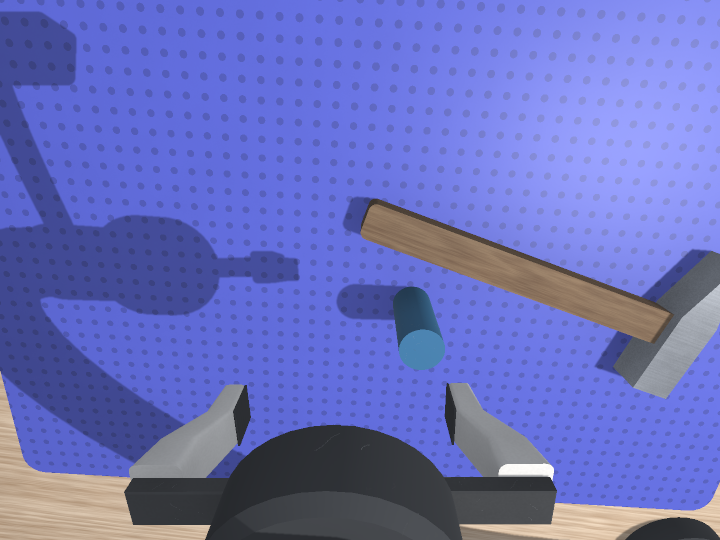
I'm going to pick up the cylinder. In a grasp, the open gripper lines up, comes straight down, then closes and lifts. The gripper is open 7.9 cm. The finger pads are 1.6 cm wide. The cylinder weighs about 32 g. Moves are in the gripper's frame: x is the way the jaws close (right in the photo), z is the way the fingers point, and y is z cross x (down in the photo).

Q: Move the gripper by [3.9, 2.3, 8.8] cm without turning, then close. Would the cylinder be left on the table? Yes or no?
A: No

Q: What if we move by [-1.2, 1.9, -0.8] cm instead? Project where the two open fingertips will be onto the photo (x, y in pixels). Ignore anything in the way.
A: [219, 453] and [416, 452]

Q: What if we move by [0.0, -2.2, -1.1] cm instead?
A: [234, 370] and [453, 368]

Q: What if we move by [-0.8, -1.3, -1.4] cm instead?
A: [213, 394] and [430, 392]

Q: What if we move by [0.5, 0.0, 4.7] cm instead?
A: [282, 342] and [439, 340]

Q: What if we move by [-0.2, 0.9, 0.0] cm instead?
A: [246, 420] and [439, 419]

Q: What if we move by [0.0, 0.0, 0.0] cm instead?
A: [249, 400] and [445, 399]
